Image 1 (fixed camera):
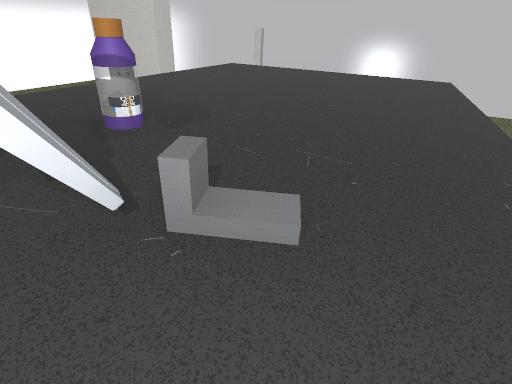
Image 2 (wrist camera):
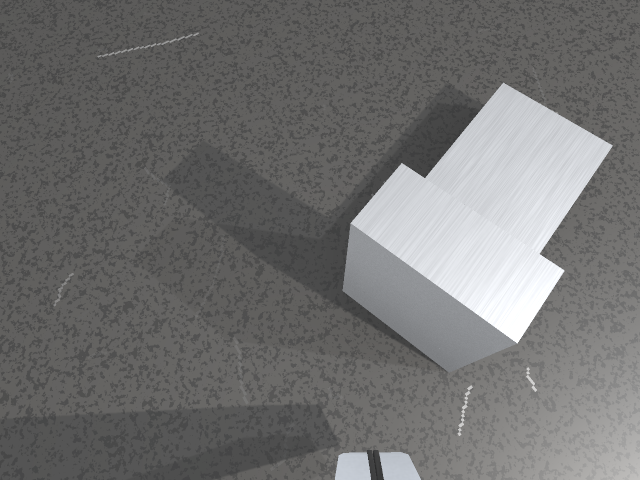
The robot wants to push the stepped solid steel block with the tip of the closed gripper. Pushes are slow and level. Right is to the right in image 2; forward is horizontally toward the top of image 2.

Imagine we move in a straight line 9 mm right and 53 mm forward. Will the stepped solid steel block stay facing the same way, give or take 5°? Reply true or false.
false
